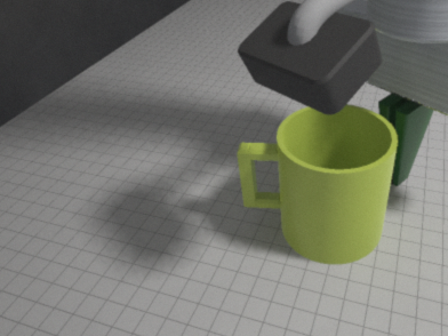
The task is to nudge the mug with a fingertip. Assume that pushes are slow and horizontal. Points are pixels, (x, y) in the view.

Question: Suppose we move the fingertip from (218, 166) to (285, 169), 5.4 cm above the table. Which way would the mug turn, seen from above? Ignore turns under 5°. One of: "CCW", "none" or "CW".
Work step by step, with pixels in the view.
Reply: In the view, it goes mostly right.
The center of mass is at (324, 189). Projected to the push's height, it's at (325, 170).
The push's line passes through the center of mass.
Pushing right, through the center of mass, slides it with almost no turn.
Answer: none
